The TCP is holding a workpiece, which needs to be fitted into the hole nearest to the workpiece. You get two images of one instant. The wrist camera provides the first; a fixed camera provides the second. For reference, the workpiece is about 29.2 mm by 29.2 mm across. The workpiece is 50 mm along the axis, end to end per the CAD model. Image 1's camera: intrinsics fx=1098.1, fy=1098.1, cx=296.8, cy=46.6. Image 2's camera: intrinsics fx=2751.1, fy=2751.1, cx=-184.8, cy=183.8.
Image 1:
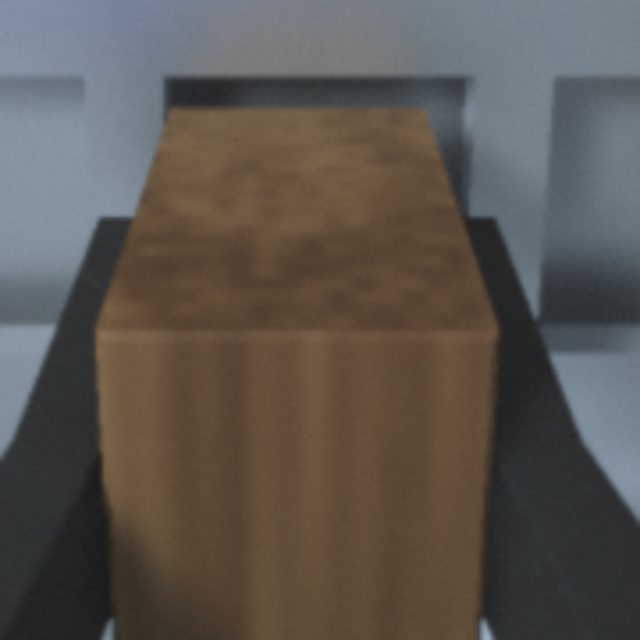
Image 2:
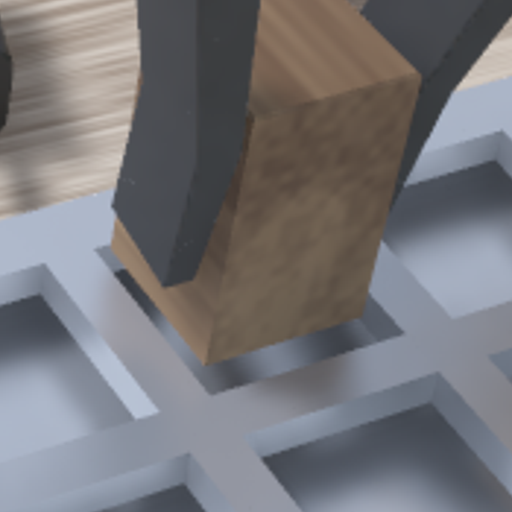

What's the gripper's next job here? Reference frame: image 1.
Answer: Shift the workpiece 3 mm right. Then push it straight in.
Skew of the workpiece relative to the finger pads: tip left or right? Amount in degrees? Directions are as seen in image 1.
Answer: 0°
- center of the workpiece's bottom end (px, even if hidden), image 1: (297, 222)
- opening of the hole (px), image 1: (318, 219)
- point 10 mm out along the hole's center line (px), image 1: (319, 258)
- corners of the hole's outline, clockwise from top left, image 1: (162, 76), (475, 76), (462, 352), (172, 352)
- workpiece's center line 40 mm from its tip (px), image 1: (297, 427)
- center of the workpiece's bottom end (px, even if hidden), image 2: (234, 284)
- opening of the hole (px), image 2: (247, 290)
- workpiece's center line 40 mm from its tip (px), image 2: (274, 89)
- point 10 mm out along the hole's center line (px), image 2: (257, 244)
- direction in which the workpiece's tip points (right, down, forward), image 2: [-0.05, 0.76, 0.65]
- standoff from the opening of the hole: 2 mm
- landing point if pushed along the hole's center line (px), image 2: (232, 293)
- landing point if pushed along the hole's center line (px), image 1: (297, 216)
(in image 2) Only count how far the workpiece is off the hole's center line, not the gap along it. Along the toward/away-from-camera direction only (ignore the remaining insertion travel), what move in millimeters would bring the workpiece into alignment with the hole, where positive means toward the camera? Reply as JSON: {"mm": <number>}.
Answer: {"mm": -1}
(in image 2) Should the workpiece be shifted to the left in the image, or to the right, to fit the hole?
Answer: It should be shifted to the right.
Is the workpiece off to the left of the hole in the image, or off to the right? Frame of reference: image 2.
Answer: It's off to the left.
